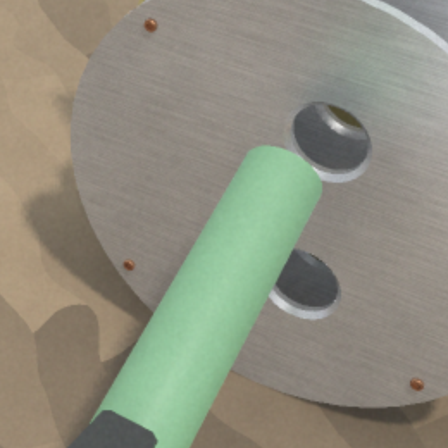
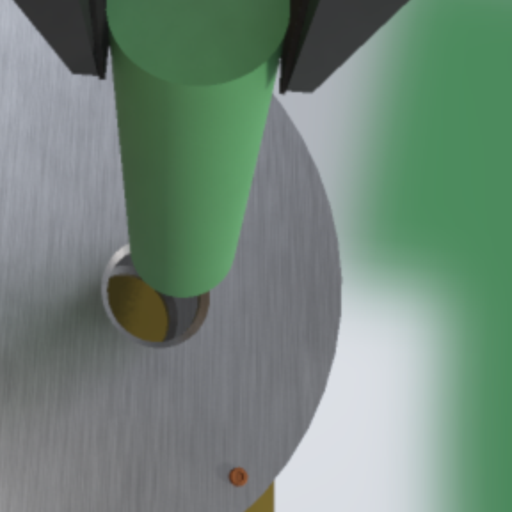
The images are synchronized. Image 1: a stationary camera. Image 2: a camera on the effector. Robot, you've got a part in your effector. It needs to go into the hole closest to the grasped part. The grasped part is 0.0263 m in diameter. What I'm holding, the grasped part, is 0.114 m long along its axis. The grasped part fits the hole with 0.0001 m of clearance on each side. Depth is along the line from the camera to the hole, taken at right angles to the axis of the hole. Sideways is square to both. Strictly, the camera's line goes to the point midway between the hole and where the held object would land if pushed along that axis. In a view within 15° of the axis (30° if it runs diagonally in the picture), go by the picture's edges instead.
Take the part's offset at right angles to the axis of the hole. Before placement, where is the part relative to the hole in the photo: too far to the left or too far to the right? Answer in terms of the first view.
It's too far to the left.

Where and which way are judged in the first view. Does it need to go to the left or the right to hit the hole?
right

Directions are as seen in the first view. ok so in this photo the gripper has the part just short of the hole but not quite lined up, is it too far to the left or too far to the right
too far to the left

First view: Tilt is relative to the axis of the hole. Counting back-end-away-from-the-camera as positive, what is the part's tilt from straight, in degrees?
16 degrees

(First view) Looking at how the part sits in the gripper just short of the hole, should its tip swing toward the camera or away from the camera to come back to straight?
Its tip should swing 16° away from the camera.

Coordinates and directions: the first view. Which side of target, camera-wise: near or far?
Far.

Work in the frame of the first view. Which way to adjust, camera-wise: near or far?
Near.

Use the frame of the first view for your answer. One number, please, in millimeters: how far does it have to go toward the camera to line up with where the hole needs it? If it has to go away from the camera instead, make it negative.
+2.4 mm
